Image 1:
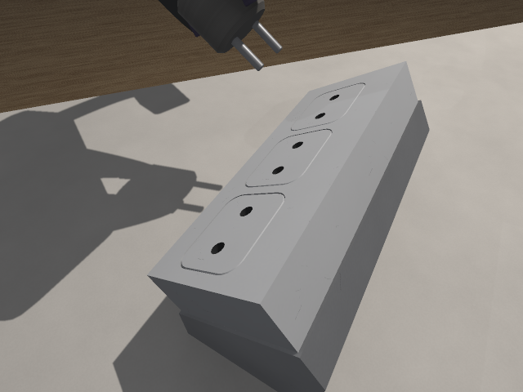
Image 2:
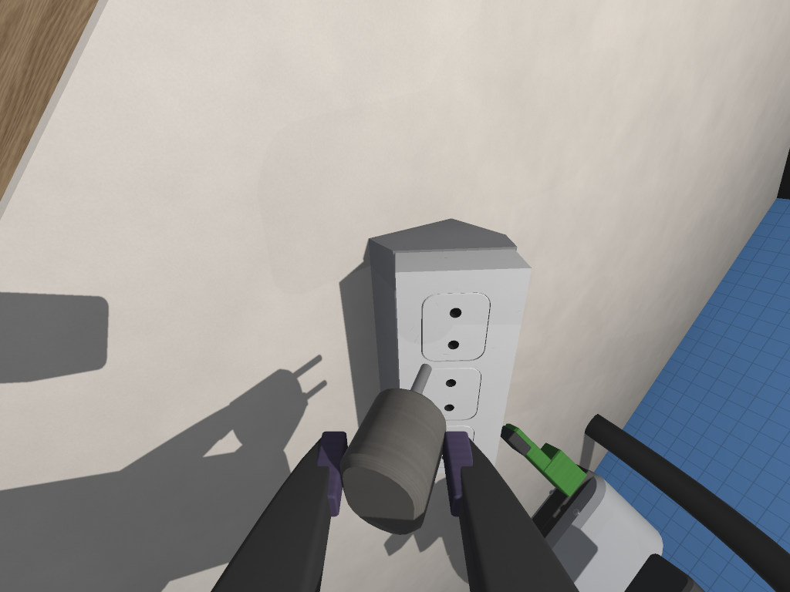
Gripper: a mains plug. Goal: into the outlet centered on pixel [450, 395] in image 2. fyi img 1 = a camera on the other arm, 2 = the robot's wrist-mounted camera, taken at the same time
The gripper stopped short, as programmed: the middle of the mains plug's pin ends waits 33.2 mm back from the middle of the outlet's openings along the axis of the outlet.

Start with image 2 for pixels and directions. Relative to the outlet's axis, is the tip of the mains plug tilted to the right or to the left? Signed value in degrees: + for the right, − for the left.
+21

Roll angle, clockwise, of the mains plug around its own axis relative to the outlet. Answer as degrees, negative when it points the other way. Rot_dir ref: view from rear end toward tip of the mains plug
+2

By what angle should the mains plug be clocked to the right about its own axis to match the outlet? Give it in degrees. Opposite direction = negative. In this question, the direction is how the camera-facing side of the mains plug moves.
-2

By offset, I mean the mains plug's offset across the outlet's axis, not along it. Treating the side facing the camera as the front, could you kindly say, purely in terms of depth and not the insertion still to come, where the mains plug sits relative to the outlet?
In front of it

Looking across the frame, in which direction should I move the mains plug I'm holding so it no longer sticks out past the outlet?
To the right.

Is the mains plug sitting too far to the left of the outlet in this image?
Yes
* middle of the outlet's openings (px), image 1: [288, 157]
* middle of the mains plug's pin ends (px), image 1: [271, 59]
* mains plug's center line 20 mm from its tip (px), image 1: [242, 28]
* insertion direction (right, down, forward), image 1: [0.47, 0.75, 0.46]
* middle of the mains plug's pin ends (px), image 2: [425, 384]
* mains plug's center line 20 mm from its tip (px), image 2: [409, 424]
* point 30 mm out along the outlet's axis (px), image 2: [459, 443]
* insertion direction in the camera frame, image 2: [0.00, -0.48, 0.88]
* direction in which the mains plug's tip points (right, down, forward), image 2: [0.36, -0.48, 0.80]
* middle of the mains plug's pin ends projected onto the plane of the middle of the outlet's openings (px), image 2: [420, 335]
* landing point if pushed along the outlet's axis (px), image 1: [298, 116]

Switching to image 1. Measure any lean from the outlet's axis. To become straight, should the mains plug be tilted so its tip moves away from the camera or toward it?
It should be tilted so its tip moves away from the camera.

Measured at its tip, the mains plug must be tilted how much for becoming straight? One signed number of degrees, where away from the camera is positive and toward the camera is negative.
+13°
